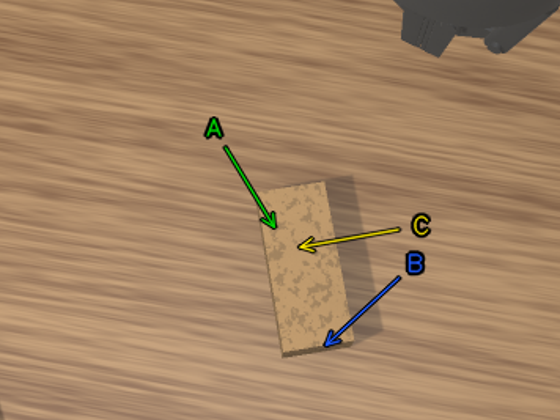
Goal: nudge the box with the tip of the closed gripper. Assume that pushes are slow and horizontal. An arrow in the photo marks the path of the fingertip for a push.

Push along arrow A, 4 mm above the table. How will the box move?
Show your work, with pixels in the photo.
The push goes from (225, 147) to (274, 227).
In the photo, it goes mostly down.
The center of mass is at (303, 269).
The push's line passes through the center of mass.
Pushing down, through the center of mass, slides it with almost no turn.
Answer: It slides along with almost no turn.
